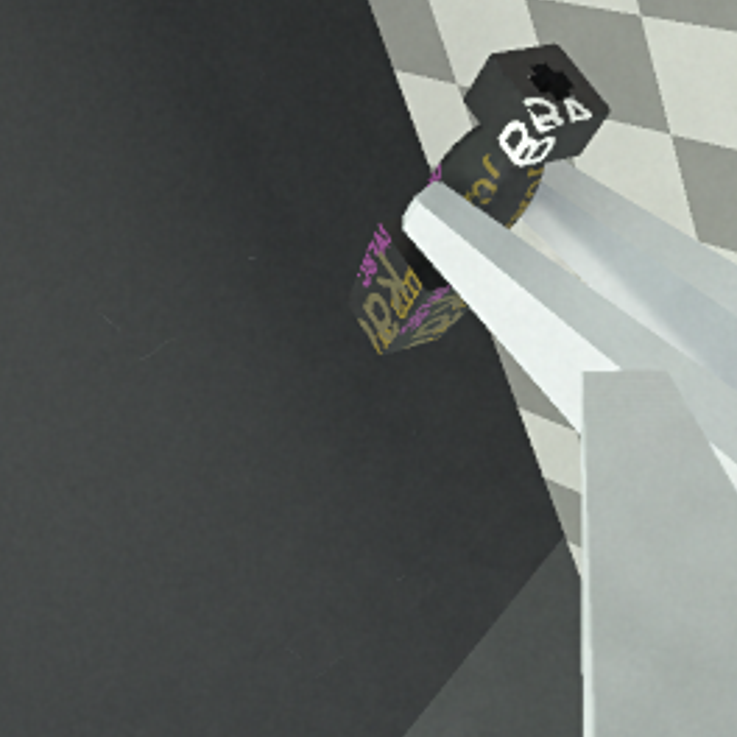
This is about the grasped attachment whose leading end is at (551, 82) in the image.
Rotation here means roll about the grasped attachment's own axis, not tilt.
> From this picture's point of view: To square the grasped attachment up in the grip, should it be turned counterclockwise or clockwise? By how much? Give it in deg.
counterclockwise, 20°
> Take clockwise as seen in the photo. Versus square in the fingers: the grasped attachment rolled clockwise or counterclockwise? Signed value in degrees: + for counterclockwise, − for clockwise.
-20
